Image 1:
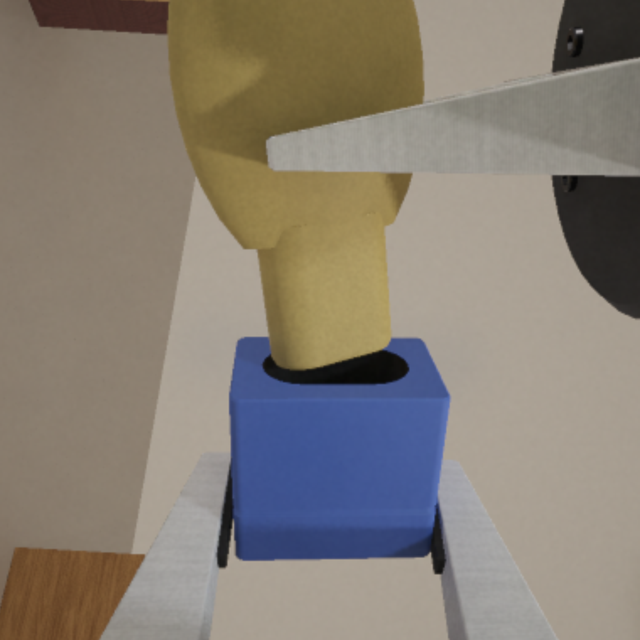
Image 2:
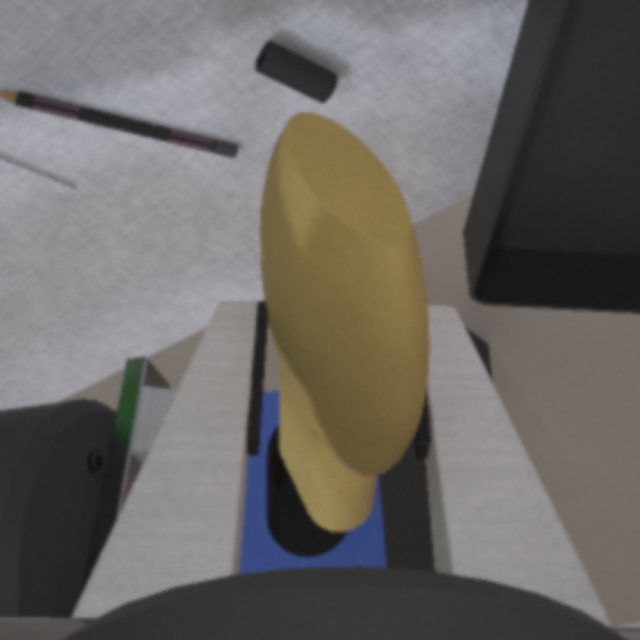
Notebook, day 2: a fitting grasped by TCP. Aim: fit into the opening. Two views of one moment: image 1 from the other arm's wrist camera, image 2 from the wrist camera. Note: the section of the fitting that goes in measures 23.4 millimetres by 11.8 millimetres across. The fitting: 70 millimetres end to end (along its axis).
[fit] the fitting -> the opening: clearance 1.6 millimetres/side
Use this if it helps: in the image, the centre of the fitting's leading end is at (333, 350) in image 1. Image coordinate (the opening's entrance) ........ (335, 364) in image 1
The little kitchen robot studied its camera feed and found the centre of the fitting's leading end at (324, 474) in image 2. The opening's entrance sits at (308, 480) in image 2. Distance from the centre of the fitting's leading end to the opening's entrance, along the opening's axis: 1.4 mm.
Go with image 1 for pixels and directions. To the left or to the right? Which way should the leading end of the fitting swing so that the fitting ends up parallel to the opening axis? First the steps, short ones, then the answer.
Leading end at (333, 350)
50 mm back along its center line: (303, 54)
If it were straight, that would be at (345, 51)
The difference has a component of 42.2 px to the left
At about 6.48 px/mm, that's 42.2 / 6.48 = 6.5 mm
Its back end leans asin(6.5 / 50) = 7° that way, so its leading end points to the right
So: left
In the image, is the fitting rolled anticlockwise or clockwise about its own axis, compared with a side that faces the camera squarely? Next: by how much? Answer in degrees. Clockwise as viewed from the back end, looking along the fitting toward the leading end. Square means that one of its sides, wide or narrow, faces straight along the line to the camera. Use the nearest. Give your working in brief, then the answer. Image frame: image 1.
Across its leading end, its midline runs from (278, 365) to (383, 337)
Square to the camera, that would run from (274, 356) to (392, 344)
So it's rolled about 25° anticlockwise
So: anticlockwise, 25°
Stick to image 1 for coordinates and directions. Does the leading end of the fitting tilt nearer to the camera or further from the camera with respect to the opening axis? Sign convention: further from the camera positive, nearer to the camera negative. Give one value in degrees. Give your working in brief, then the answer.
If it were straight, the fitting would be seen about 65° from end-on
It's seen about 70° from end-on
Its back end leans 70 - 65 = 5° further from the camera, so its leading end points nearer to the camera
So: -5
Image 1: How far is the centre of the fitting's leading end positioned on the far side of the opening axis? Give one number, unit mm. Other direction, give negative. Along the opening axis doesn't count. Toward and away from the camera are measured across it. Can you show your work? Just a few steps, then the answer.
Image 1: leading end at (333, 350), opening at (335, 364)
Image 2: leading end at (324, 474), opening at (308, 480)
Let g be the gap along the axis, d the offset away from image 1's camera, and s the offset to the right in image 1
s ≈ -0.6 mm
In image 1 it looks 2.6 mm out along the axis: 0.9 g + 0.45 d = 2.6
In image 2 it looks 3.1 mm across the axis (right is positive): 0.98 d - 0.22 s = 3.1
Solving: g = 1.4 mm, d = 3.0 mm
So: 3.0
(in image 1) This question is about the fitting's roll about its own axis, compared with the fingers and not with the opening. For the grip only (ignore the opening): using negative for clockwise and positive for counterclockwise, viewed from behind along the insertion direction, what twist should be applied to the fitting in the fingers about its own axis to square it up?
-25°
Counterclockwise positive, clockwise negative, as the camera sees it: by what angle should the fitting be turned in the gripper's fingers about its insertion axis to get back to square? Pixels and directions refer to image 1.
-25°
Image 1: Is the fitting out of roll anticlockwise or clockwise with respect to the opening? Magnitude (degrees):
anticlockwise, 23°
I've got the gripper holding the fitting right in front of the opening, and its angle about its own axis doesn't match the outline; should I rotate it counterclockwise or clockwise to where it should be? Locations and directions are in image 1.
Rotate it 23° clockwise.
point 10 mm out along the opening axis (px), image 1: (338, 313)
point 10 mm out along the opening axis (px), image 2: (304, 455)
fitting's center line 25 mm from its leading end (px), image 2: (330, 388)
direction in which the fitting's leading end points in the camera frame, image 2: [-0.04, 0.78, 0.63]
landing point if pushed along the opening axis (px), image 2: (325, 477)
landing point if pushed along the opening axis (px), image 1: (332, 357)
